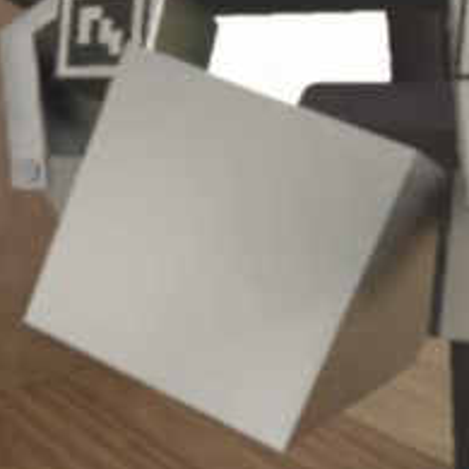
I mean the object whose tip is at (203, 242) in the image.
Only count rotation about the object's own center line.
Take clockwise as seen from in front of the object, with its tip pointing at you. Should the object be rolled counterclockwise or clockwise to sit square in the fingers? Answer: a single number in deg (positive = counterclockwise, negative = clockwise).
19
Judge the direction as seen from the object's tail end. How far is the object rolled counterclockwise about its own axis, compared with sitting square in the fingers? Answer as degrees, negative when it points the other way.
19
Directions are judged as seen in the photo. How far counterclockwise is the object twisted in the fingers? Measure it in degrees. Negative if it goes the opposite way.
-19
